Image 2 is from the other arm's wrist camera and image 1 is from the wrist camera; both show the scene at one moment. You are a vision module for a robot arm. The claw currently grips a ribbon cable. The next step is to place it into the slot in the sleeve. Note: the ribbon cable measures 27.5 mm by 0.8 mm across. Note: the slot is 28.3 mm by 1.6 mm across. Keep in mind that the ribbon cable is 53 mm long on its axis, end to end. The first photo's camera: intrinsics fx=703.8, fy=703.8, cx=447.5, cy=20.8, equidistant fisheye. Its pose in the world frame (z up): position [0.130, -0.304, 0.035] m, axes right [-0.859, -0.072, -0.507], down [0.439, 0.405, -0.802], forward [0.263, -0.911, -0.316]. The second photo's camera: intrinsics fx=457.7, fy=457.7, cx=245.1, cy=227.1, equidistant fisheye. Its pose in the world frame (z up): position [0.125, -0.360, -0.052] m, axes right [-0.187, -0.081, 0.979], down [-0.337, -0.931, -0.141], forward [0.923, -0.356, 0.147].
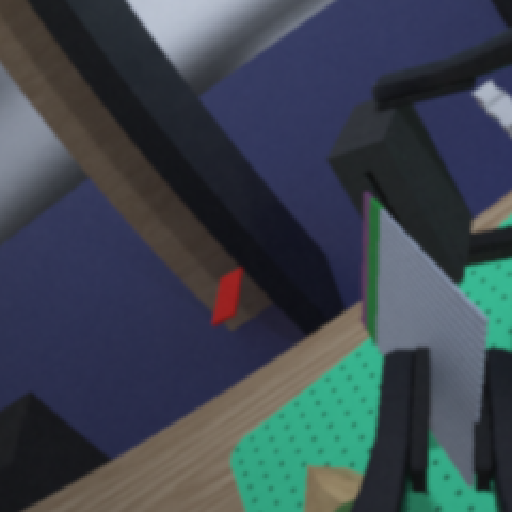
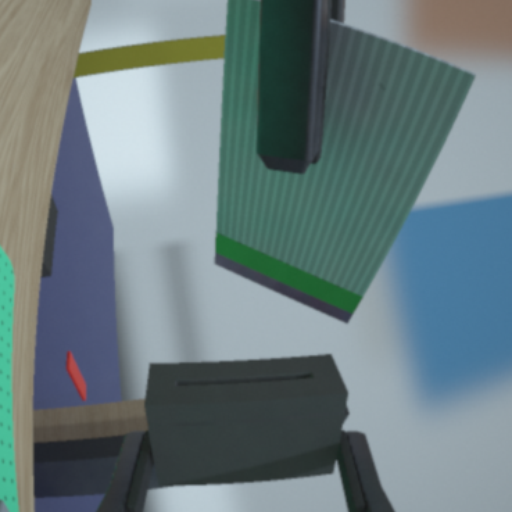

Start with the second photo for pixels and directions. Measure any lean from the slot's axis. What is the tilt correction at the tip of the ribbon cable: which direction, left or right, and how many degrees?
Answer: Right, 5°
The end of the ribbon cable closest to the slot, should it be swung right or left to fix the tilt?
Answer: It should be swung right.
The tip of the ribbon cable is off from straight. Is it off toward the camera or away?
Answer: away
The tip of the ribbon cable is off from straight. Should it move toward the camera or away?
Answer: toward
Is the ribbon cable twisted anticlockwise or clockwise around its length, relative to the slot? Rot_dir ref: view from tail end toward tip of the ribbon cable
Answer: clockwise
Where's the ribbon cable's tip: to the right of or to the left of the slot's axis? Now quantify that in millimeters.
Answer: 6.5 mm right
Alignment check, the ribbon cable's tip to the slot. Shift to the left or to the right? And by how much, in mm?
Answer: 6.5 mm left
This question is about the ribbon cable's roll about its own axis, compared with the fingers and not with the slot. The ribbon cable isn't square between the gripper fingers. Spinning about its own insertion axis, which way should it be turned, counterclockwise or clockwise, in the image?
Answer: counterclockwise
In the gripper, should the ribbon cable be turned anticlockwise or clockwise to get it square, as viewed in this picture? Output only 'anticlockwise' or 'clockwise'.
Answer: anticlockwise
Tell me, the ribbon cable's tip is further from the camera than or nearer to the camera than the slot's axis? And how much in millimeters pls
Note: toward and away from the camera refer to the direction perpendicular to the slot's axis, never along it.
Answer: 0.7 mm further
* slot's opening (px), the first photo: (397, 224)
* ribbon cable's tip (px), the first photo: (364, 259)
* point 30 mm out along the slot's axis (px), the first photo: (368, 316)
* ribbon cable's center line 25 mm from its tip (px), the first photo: (406, 316)
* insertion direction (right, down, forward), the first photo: [0.12, -0.33, 0.94]
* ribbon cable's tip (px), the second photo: (280, 292)
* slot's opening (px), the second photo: (244, 379)
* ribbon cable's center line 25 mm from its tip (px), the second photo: (304, 204)
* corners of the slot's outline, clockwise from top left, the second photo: (176, 380), (310, 372), (312, 377), (176, 384)
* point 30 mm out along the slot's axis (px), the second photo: (245, 245)
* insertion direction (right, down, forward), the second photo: [-0.01, 0.94, 0.34]
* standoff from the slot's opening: 20.5 mm
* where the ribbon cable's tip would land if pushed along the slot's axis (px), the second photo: (276, 378)
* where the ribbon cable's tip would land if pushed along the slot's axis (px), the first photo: (384, 200)
